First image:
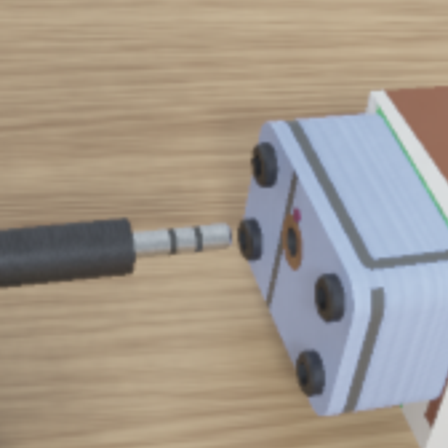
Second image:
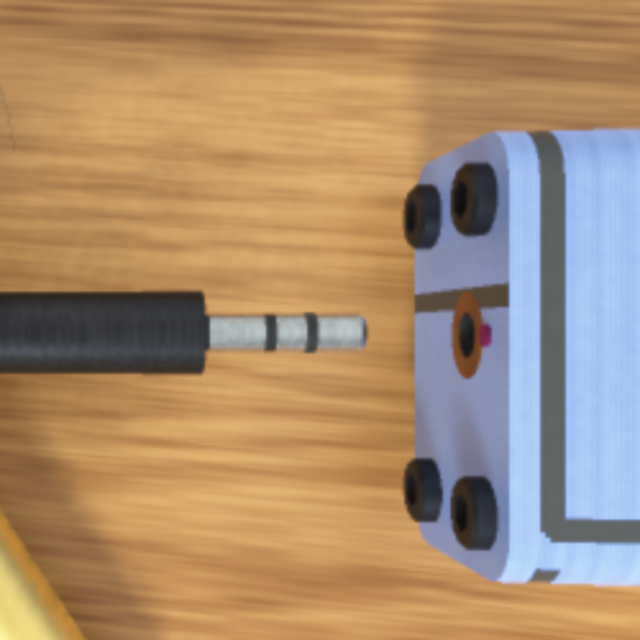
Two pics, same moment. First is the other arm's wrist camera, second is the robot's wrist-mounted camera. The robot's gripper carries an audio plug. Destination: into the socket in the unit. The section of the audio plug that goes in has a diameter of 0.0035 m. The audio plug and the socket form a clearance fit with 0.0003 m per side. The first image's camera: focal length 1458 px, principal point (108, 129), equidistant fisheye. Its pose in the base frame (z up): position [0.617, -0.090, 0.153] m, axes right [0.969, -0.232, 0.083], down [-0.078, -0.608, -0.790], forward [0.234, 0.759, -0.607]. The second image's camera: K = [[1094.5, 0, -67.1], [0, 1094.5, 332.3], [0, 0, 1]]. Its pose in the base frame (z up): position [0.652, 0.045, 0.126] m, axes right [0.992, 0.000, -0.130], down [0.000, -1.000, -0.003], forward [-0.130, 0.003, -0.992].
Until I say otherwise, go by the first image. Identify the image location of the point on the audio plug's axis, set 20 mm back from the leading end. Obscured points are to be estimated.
(83, 250)
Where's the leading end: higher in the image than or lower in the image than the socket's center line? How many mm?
2 mm higher
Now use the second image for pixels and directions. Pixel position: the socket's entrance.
(467, 335)
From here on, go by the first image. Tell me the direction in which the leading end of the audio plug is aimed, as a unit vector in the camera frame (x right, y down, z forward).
[0.97, -0.08, 0.23]
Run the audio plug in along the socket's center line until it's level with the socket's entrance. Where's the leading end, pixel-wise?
(294, 229)
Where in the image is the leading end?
(228, 235)
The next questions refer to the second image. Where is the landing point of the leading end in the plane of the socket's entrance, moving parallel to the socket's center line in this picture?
(476, 332)
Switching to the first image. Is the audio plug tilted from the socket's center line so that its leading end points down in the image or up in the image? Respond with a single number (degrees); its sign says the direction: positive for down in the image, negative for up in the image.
0
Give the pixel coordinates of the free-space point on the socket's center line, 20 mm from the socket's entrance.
(151, 257)
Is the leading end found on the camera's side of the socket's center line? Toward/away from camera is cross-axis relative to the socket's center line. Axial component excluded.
yes
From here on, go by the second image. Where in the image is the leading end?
(363, 332)
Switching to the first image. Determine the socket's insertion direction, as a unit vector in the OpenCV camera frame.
[0.97, -0.08, 0.23]
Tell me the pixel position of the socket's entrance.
(292, 242)
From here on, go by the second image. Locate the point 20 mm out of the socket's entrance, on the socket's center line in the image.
(237, 335)
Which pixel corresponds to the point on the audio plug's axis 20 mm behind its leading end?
(134, 332)
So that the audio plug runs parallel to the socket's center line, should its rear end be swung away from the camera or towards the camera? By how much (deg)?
0 deg
